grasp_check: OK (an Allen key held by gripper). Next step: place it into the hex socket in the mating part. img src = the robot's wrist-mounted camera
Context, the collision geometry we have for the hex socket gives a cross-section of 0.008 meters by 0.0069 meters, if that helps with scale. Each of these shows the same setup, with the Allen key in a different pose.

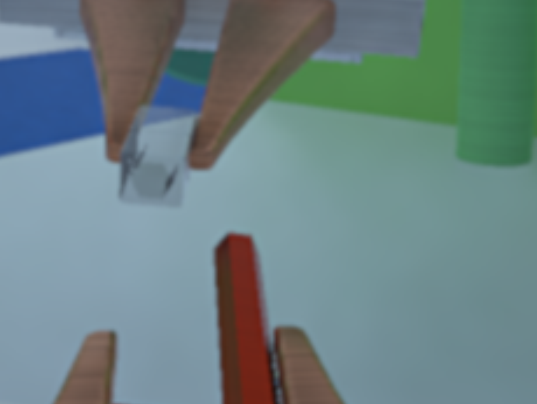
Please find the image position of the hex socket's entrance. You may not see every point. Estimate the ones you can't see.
(151, 180)

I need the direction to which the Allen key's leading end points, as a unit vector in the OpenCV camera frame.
[-0.04, -0.39, 0.92]

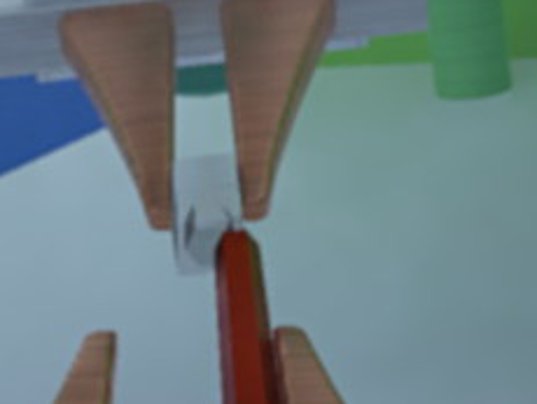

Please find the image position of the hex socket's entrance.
(209, 247)

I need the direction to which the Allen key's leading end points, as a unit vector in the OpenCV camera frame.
[-0.04, -0.41, 0.91]

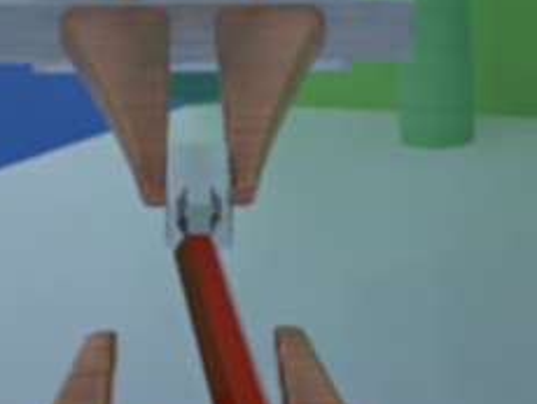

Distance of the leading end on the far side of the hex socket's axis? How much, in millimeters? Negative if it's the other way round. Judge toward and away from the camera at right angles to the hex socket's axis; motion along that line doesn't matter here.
-1.5

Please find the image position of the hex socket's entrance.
(199, 223)

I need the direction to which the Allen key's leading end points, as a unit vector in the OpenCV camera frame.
[-0.16, -0.39, 0.90]

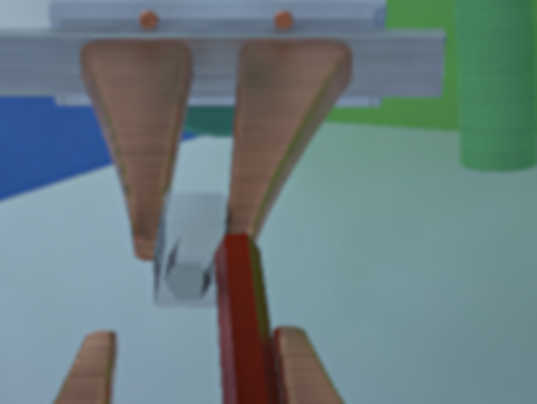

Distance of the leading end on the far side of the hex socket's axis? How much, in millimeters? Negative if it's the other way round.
-7.3

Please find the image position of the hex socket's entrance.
(188, 281)

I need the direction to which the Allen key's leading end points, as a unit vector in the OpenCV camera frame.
[-0.04, -0.39, 0.92]

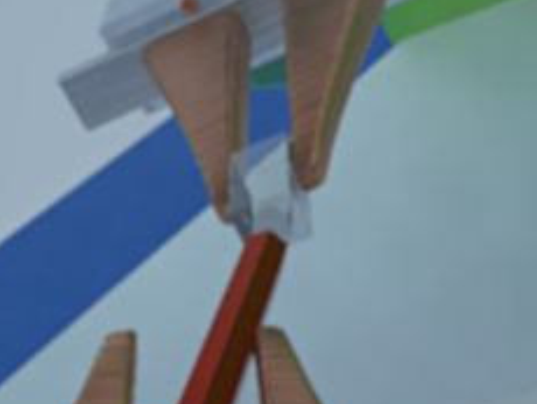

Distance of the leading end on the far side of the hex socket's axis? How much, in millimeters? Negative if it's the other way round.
-1.3

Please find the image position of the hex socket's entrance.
(270, 226)

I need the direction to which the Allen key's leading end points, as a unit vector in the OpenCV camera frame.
[0.22, -0.41, 0.89]

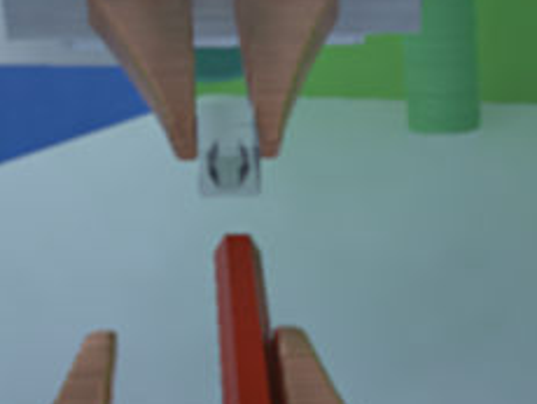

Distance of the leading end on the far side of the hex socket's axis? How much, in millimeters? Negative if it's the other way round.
0.0

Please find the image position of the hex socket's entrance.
(229, 173)

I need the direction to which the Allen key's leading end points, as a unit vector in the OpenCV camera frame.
[-0.04, -0.39, 0.92]

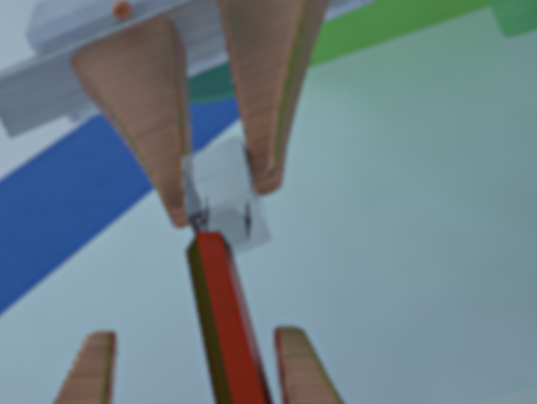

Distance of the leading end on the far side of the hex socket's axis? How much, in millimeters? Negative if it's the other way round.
1.2

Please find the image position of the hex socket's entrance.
(228, 229)

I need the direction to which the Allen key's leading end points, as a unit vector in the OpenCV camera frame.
[-0.13, -0.41, 0.90]

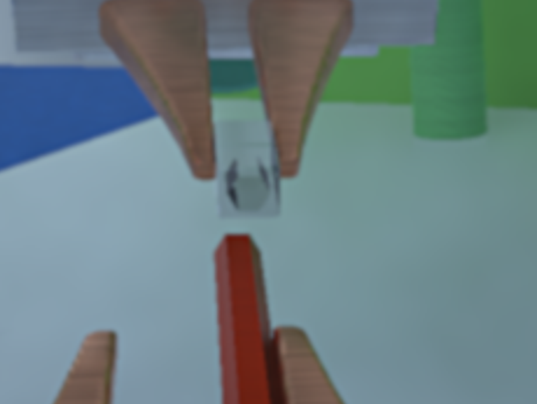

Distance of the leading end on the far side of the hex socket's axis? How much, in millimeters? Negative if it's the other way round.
-2.4

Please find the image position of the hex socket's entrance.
(249, 193)

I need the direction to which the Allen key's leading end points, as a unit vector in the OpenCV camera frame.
[-0.04, -0.39, 0.92]
